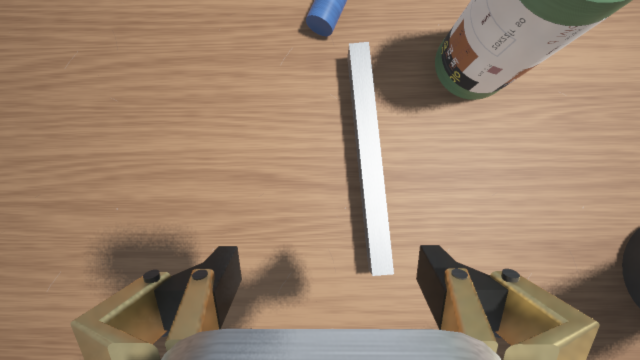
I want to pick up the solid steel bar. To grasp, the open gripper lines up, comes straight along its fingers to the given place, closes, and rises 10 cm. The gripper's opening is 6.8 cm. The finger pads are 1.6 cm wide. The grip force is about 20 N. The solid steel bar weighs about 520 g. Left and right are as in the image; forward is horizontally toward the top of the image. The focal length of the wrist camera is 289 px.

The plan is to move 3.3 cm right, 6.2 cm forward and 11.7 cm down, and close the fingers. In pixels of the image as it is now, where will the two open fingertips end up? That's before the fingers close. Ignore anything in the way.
(326, 157) and (411, 156)

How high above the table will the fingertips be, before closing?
2.0 cm

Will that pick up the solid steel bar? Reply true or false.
true
